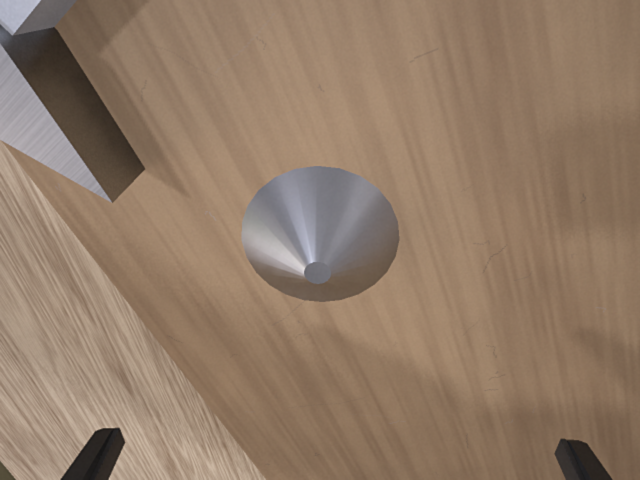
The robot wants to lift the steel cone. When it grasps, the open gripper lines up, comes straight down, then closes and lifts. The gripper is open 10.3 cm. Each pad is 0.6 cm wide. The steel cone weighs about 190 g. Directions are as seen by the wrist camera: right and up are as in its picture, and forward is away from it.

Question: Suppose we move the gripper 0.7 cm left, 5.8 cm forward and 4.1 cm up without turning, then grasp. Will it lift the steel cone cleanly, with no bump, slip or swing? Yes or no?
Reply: No
